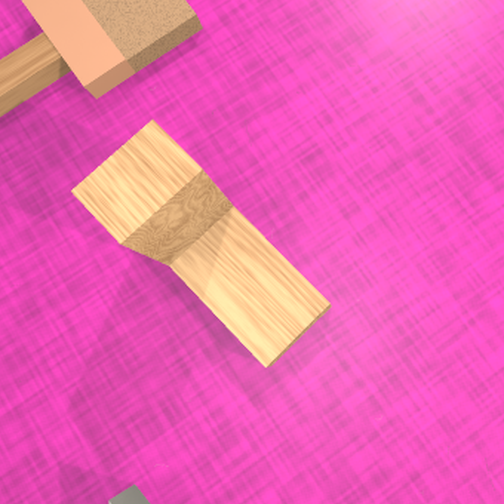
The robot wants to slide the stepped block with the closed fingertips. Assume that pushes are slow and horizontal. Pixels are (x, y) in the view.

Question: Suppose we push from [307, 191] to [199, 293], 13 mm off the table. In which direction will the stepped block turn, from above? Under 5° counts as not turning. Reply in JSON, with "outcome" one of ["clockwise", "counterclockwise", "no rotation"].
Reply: {"outcome": "clockwise"}
